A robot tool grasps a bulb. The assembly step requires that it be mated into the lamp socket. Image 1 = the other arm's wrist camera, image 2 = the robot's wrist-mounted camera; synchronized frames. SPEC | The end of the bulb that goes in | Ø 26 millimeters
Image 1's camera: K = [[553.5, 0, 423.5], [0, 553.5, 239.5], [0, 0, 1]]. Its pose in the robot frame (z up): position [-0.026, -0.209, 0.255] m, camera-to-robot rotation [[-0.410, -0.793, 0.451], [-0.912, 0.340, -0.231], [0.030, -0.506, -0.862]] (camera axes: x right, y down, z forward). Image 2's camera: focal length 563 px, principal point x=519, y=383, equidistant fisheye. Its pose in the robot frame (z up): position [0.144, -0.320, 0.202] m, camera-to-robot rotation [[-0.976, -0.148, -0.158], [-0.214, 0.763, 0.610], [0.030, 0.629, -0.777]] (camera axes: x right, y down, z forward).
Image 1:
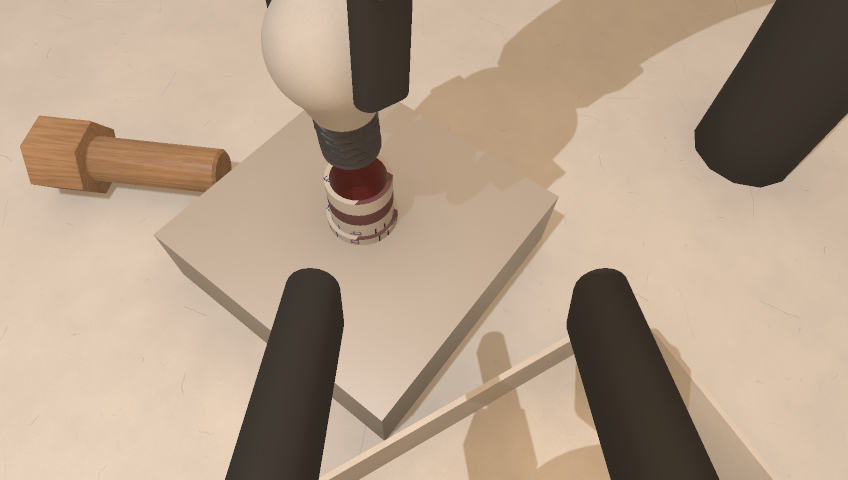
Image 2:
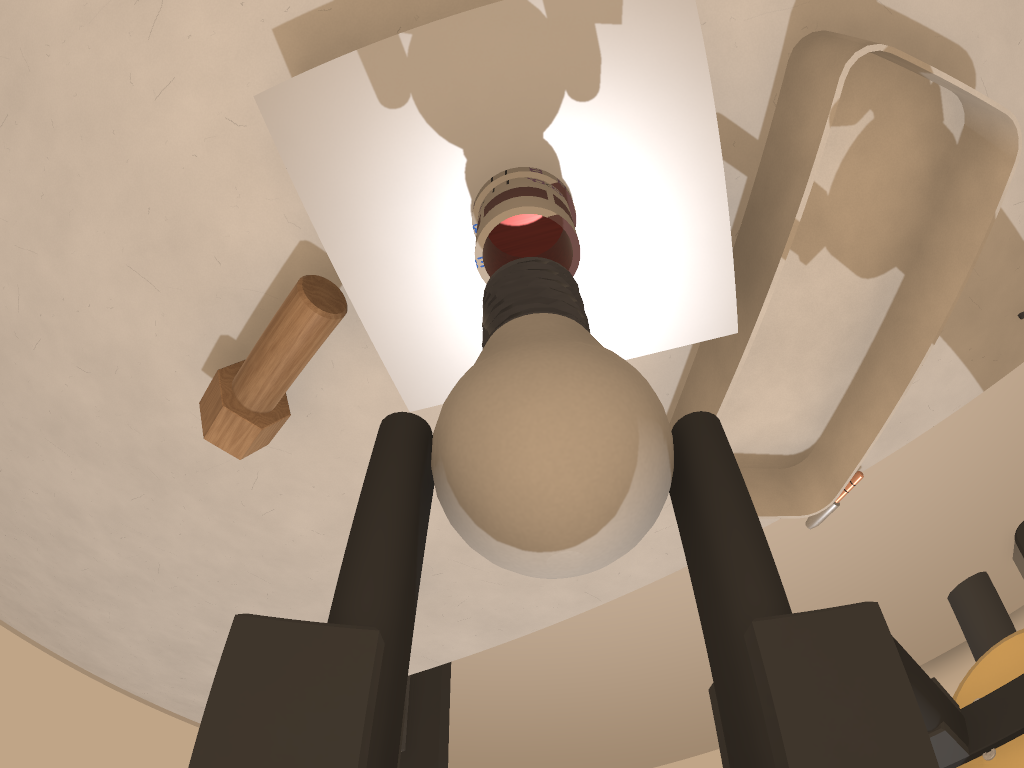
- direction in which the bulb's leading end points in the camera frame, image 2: [-0.06, -0.67, 0.74]
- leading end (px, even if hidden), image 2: x=530, y=297
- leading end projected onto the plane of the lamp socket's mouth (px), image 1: x=355, y=177
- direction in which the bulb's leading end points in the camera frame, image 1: [0.00, 0.46, 0.89]
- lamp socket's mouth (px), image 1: x=358, y=176
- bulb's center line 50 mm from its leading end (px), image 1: x=334, y=56
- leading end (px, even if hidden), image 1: x=351, y=146
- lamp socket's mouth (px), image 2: x=527, y=255
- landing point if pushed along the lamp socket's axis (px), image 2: x=527, y=260
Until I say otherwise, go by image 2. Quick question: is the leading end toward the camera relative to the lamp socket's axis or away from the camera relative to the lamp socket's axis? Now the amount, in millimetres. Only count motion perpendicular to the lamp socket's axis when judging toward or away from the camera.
away, 1.5 mm
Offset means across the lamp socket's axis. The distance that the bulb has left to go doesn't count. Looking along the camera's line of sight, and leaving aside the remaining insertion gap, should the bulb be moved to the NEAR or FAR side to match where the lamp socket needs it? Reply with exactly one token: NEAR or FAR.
NEAR
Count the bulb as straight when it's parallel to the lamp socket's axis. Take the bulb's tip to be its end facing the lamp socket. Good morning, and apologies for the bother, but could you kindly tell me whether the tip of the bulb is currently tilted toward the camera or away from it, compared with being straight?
Toward
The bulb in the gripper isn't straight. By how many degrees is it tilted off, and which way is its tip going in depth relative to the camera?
3.2°, tip toward the camera
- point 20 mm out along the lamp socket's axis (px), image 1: x=354, y=147
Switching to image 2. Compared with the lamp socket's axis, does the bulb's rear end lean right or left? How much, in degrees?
right, 1.4°
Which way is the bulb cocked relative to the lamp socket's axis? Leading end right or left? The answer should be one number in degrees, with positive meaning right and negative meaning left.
-1.4
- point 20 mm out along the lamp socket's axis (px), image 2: x=531, y=288
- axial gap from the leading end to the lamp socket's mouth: 21.8 mm
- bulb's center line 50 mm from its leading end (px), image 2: x=550, y=439
